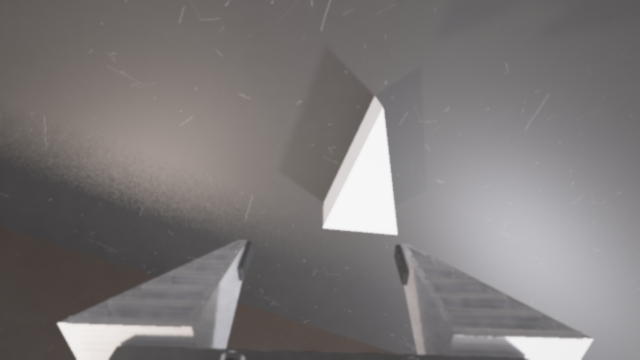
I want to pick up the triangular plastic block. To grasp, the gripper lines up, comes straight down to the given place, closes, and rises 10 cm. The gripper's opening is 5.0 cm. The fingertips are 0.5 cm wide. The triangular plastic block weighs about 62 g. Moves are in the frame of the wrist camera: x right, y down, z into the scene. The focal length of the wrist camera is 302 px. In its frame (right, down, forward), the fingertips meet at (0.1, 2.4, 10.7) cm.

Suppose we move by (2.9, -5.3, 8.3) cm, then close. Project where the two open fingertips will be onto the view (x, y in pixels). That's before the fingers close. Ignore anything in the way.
(328, 133) and (408, 135)

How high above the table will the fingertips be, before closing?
1.8 cm

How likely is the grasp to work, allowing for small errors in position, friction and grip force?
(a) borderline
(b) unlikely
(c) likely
c

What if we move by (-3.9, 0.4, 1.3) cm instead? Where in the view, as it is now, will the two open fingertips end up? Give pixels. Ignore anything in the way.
(161, 248) and (287, 251)

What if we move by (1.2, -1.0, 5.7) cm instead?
(298, 205) and (391, 207)
